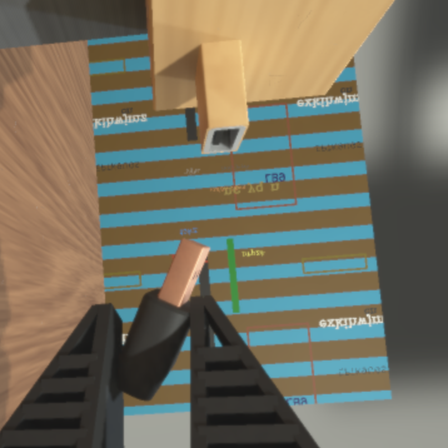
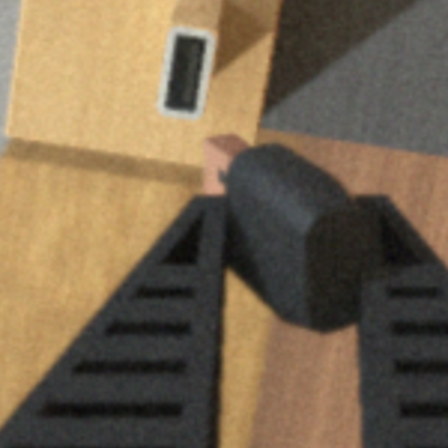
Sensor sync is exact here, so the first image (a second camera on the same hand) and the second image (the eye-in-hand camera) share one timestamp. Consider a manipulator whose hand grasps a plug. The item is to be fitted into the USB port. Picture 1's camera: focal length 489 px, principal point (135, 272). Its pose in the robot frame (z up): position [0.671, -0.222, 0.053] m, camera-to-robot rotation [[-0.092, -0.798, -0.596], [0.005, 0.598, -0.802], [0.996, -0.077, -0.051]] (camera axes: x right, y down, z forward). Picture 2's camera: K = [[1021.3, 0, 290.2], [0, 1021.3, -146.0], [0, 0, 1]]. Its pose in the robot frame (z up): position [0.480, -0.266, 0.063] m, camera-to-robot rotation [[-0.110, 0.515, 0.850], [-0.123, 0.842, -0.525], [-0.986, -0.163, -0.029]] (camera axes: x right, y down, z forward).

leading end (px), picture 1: (196, 242)
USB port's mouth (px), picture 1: (223, 140)
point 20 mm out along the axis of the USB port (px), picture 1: (232, 236)
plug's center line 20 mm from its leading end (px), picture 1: (157, 336)
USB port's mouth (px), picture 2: (185, 73)
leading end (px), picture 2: (219, 178)
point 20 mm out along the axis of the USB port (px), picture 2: (170, 131)
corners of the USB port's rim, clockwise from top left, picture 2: (175, 32), (207, 37), (195, 113), (163, 108)
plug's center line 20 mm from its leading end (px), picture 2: (290, 233)
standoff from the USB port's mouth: 21 mm
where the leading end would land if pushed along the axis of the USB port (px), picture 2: (229, 111)
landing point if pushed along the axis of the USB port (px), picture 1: (187, 135)

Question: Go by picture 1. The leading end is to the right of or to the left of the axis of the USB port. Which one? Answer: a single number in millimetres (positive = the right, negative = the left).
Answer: -7

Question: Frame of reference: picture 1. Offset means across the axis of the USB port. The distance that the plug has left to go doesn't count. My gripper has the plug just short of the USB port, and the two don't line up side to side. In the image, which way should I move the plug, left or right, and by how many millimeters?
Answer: Right, 7 mm

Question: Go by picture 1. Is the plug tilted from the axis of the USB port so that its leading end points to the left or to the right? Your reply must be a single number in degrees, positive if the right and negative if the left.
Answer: 28

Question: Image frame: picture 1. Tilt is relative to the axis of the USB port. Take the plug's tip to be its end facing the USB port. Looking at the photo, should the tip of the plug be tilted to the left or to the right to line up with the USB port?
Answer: To the left.

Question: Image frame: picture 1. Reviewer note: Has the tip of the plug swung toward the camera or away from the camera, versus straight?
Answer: The tip has swung 9° toward the camera.

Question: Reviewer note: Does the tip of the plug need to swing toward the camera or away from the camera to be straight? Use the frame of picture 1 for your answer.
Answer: The tip needs to swing 9° away from the camera.

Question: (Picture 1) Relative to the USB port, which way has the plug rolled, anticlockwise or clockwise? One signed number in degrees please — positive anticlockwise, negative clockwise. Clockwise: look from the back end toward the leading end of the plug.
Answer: 10

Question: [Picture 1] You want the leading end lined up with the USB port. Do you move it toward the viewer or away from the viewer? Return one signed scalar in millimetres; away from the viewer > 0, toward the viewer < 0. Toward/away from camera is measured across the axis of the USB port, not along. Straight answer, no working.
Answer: 6

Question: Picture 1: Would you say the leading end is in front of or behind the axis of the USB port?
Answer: in front
